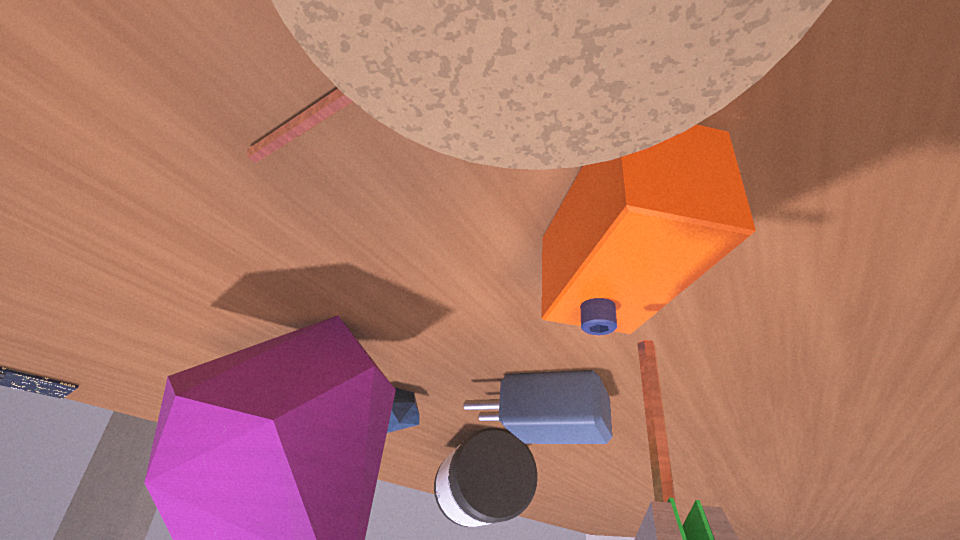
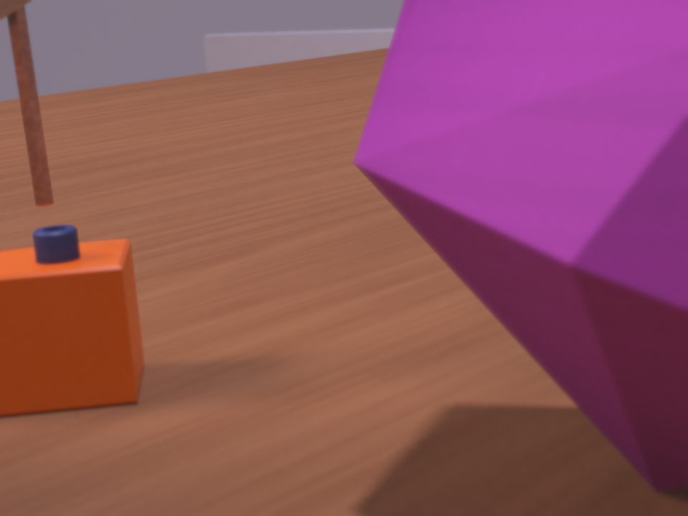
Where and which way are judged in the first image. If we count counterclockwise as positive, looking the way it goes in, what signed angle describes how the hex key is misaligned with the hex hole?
9°
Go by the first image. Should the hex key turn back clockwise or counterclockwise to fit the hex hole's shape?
clockwise
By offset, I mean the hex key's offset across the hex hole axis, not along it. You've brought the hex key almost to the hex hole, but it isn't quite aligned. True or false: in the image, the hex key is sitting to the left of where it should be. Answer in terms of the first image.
False
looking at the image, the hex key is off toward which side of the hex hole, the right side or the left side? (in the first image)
the right side
